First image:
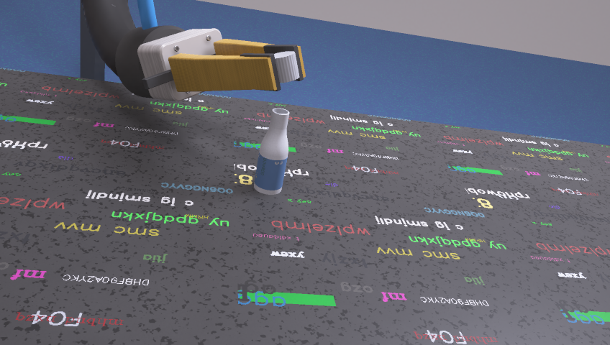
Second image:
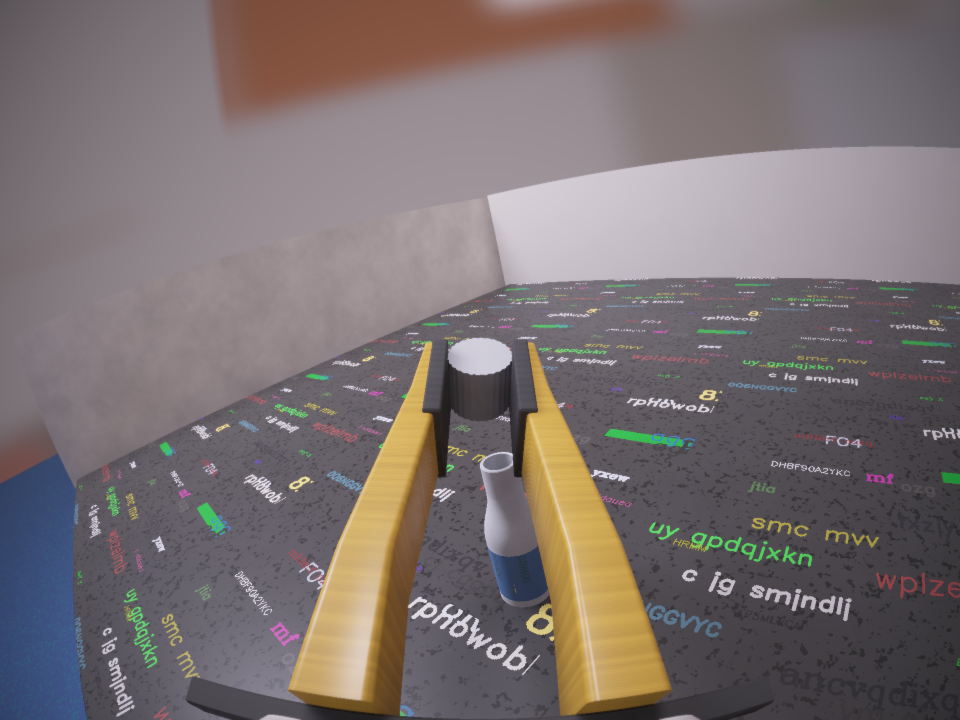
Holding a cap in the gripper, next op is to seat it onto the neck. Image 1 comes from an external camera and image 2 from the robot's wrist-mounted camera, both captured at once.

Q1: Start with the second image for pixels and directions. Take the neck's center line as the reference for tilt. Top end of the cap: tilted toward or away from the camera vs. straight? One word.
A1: toward

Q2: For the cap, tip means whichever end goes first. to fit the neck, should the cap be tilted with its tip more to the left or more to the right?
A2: right

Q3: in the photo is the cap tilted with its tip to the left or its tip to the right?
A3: left

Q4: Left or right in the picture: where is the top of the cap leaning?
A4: Right

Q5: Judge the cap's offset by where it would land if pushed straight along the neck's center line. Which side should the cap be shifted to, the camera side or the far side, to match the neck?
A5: The far side, 1.2 mm.

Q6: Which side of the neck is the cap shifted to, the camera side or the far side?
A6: The camera side, 1.2 mm.

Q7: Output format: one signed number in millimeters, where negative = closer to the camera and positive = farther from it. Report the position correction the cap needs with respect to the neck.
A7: 1.2

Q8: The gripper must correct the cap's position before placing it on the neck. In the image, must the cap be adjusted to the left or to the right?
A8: To the right

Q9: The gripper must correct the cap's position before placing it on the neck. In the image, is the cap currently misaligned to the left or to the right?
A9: To the left
